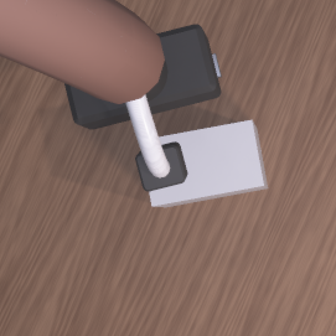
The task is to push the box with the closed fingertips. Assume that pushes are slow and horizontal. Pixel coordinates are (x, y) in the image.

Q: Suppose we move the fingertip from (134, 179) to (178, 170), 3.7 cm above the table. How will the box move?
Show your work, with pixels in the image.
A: In the image, it goes mostly right.
The center of mass is at (207, 165).
The push's line passes through the center of mass.
Pushing right, through the center of mass, slides it with almost no turn.
Answer: It slides along with almost no turn.
